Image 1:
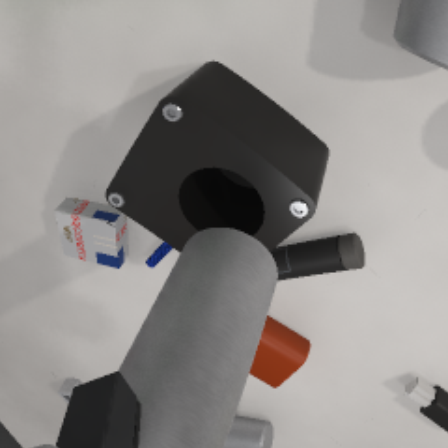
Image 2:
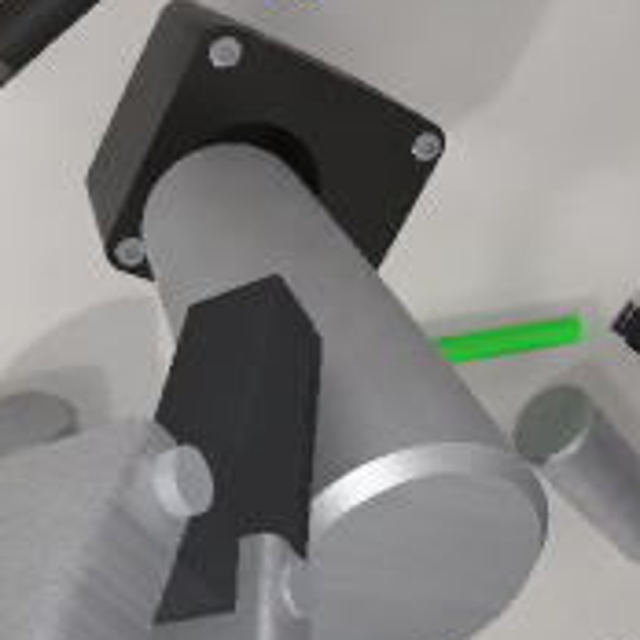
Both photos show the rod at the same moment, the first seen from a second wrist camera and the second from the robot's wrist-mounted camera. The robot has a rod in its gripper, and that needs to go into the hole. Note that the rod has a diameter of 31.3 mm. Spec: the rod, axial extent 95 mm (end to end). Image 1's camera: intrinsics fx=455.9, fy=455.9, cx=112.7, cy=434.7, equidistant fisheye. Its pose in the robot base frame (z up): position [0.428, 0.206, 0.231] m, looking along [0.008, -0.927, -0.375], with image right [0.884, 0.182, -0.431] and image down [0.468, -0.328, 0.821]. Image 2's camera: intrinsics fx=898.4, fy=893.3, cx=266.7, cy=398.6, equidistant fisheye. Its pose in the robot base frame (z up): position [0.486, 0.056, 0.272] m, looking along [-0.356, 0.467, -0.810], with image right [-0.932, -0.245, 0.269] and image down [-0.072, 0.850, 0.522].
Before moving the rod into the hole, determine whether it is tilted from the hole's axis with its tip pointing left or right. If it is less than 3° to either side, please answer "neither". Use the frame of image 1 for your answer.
neither

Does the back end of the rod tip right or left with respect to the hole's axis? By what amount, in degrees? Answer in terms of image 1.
1° right

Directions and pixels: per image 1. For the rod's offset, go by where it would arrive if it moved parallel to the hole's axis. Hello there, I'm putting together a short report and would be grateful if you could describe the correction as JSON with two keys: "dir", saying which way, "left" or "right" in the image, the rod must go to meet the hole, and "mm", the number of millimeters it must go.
{"dir": "left", "mm": 11.7}

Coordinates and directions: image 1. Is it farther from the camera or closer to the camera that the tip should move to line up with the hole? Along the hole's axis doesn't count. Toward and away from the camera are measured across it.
Closer

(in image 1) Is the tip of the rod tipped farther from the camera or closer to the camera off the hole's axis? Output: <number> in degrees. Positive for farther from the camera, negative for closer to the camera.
1

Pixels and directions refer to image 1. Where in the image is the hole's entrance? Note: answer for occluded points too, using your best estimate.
[220, 206]

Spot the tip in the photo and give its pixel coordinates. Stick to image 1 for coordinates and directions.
[230, 264]

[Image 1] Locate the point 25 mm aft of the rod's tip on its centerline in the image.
[208, 317]

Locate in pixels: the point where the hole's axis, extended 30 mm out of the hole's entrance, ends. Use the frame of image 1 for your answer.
[193, 255]

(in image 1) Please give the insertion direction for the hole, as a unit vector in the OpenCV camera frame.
[0.43, -0.82, 0.37]

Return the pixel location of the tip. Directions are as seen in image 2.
[224, 220]

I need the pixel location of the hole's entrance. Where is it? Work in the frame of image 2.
[249, 192]

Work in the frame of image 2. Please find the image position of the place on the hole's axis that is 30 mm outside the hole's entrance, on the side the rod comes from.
[290, 244]

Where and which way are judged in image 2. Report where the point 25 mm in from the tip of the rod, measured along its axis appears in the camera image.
[255, 277]

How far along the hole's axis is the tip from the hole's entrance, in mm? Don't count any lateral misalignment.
24.5 mm

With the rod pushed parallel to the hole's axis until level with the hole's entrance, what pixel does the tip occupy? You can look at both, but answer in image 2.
[198, 180]

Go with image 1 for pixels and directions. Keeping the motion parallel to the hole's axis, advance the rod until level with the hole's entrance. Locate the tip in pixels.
[249, 224]

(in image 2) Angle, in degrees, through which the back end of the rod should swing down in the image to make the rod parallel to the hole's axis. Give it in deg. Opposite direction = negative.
-1
